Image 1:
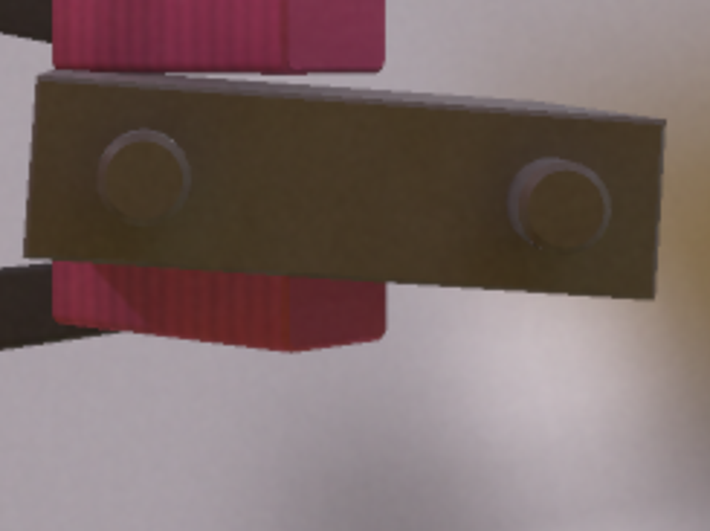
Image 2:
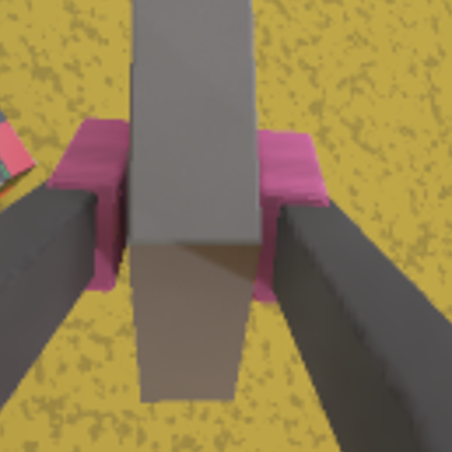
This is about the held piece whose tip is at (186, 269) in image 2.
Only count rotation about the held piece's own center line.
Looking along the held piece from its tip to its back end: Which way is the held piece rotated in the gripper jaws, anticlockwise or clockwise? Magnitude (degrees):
clockwise, 4 degrees
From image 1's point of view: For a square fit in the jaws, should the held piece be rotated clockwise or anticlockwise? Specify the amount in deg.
anticlockwise, 4 degrees
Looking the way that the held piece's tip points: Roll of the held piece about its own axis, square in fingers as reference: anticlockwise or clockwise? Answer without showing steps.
anticlockwise
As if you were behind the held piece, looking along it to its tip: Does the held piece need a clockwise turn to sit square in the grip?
yes
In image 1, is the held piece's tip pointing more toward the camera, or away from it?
toward
